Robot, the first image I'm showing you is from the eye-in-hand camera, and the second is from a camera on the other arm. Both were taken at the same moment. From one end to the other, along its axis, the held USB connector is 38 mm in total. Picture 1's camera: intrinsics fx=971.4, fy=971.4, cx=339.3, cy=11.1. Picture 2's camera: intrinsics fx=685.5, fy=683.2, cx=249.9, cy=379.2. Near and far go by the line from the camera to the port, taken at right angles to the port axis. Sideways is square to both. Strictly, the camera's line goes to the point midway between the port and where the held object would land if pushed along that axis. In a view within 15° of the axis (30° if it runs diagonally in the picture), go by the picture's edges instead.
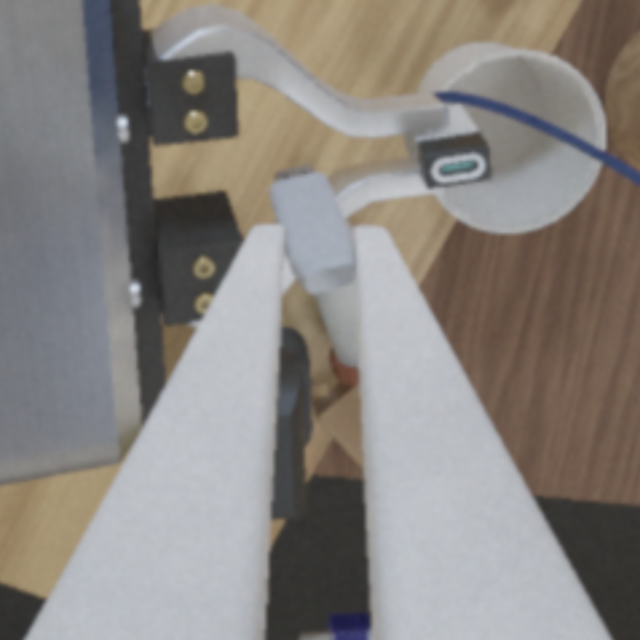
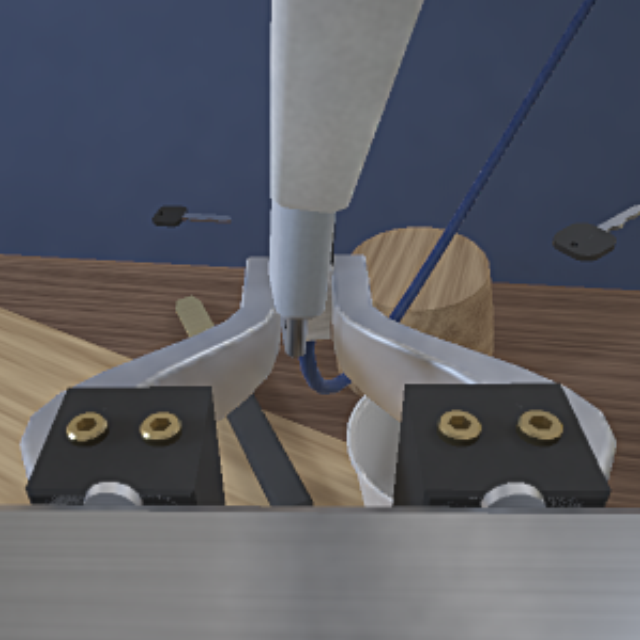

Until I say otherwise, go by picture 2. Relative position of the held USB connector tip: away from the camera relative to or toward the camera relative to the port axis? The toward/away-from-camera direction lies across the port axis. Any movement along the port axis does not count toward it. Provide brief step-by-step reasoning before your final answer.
Picture 2: tip at (292, 338), port at (304, 200)
Picture 1: tip at (293, 172), port at (458, 168)
Let g be the gap along the axis, d the offset away from picture 2's camera, and s the offset to the right in picture 2
s ≈ -1.9 mm
In picture 2 it looks -17.1 mm out along the axis: 0.86 g + 0.51 d = -17.1
In picture 1 it looks -29.0 mm across the axis (right is positive): 0.87 d - 0.5 s = -29.0
Solving: g = 0.5 mm, d = -34.4 mm
=> Toward

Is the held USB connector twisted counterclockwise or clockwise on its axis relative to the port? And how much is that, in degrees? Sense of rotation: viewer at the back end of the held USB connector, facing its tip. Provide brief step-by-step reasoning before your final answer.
Across its tip, its midline runs from (282, 338) to (301, 338)
Matched to the port, that would run from (282, 338) to (302, 338)
So it's rolled about 2° counterclockwise
=> Counterclockwise, 2 degrees

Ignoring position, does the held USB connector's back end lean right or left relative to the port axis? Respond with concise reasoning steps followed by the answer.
Tip at (292, 338)
10 mm back along its center line: (297, 271)
If it were straight, that would be at (291, 275)
The difference has a component of 5.8 px right
At about 8.48 px/mm, that's 5.8 / 8.48 = 0.7 mm
Its back end leans asin(0.7 / 10) = 4° that way, so its tip points left
=> Right

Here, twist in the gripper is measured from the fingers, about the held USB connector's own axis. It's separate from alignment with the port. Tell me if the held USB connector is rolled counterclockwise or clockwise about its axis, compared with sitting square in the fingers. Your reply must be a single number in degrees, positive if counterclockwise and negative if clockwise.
9
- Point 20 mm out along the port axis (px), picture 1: (484, 211)
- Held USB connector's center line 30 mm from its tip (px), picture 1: (321, 252)
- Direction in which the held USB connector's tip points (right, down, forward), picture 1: [-0.21, -0.31, 0.93]
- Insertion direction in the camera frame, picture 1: [-0.13, -0.25, 0.96]
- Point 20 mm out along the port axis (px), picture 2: (305, 76)
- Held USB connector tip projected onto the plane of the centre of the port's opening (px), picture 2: (292, 340)
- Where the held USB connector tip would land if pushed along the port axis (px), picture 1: (293, 171)
